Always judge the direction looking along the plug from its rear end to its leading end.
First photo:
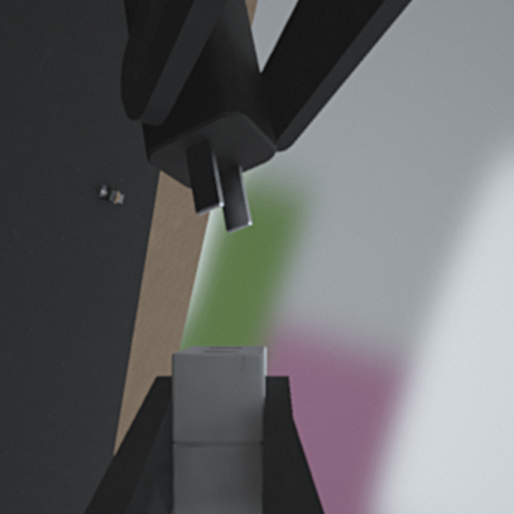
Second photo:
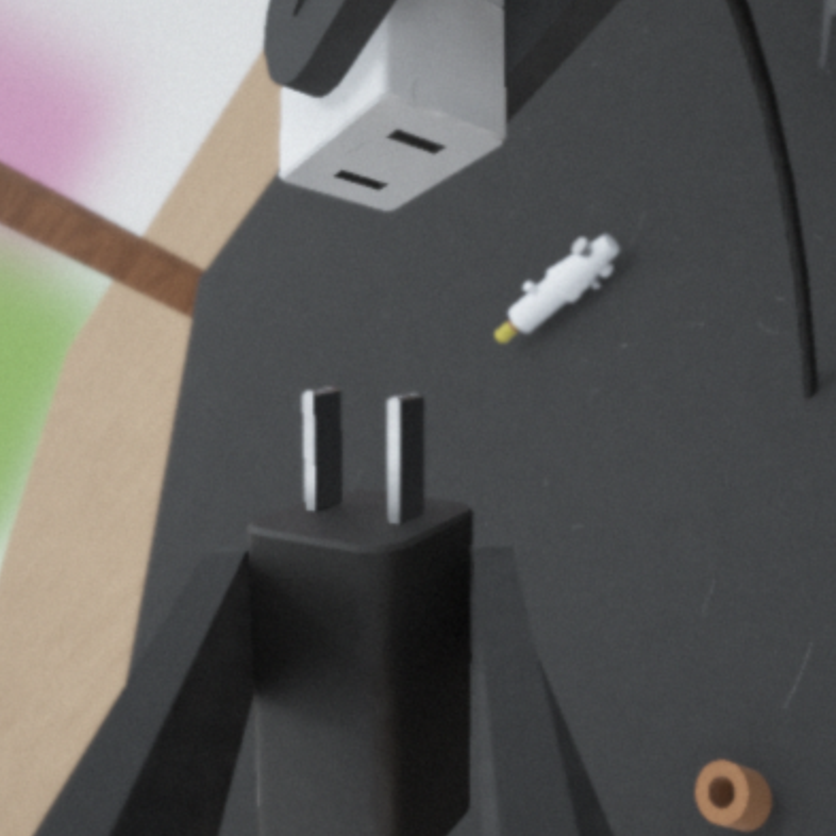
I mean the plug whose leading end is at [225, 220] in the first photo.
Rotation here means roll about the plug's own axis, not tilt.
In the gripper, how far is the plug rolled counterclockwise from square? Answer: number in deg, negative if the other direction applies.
29
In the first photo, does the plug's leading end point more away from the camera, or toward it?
Toward
